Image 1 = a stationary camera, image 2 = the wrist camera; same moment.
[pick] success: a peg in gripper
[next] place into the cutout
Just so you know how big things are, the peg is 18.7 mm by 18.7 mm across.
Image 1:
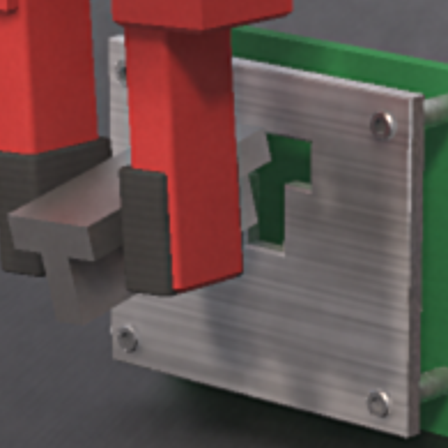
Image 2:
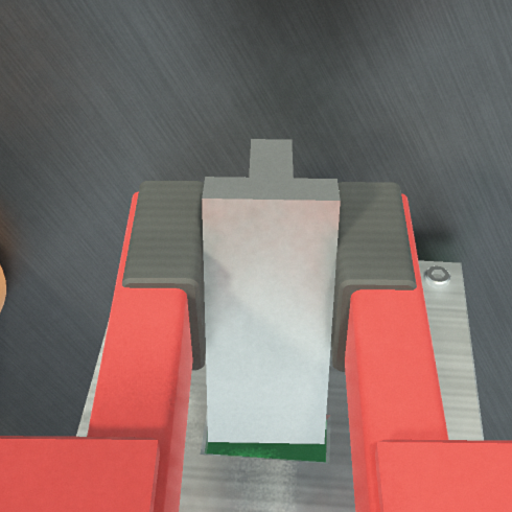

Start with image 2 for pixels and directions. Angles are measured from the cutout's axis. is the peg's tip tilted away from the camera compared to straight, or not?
no
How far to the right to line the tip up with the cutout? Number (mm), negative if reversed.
0.5
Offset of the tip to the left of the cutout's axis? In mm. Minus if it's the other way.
0.5
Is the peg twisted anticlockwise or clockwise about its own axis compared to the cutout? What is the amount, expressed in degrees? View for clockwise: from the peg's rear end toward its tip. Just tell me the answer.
Anticlockwise, 3.9°
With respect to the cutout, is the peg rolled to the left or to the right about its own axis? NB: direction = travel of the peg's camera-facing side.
Right
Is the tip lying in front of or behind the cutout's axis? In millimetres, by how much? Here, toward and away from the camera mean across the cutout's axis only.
In front, 5.1 mm
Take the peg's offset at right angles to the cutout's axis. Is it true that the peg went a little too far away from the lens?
No
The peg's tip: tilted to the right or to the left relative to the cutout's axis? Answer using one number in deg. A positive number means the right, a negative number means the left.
-0.7
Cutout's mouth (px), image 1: (263, 191)
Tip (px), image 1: (234, 171)
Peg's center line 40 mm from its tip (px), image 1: (79, 260)
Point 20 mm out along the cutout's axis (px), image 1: (187, 212)
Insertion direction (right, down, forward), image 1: [0.58, -0.21, 0.78]
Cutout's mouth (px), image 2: (269, 404)
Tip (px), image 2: (266, 402)
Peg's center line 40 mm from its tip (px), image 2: (270, 198)
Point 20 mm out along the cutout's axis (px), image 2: (269, 333)
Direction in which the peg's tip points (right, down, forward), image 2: [-0.01, 0.87, 0.49]
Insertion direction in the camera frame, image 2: [0.00, 0.75, 0.66]
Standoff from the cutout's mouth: 8.0 mm
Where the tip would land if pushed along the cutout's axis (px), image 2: (266, 428)
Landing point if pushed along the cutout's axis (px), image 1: (264, 163)
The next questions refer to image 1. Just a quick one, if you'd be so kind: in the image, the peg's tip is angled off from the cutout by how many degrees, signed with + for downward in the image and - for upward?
-11.3°
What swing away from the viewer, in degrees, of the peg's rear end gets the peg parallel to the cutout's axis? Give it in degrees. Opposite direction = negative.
-4.1
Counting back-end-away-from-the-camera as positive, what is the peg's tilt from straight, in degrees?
4.1 degrees
